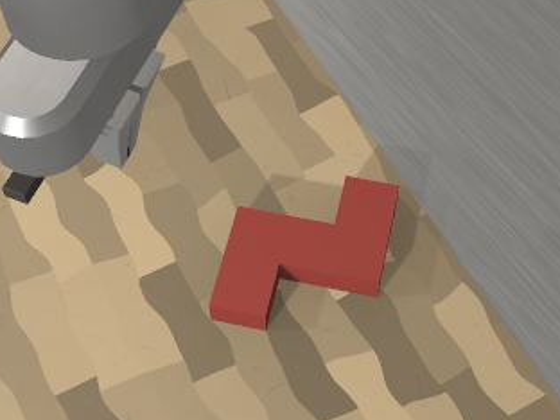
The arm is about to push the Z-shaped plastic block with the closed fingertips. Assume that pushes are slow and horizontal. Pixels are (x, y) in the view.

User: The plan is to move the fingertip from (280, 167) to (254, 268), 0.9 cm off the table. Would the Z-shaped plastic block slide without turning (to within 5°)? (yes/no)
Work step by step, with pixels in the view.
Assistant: In the view, it goes mostly down.
The center of mass is at (306, 251).
The push's line passes left of the center of mass.
Pushing down, left of the center of mass, turns it counterclockwise.
Answer: no
